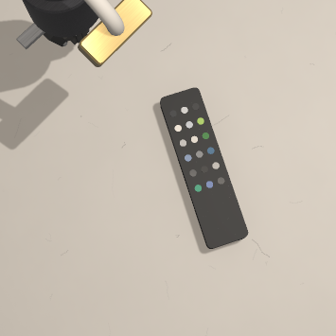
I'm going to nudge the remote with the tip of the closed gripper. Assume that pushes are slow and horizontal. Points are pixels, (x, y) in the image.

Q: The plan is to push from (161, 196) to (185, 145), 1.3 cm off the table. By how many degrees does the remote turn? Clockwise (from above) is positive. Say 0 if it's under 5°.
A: 16
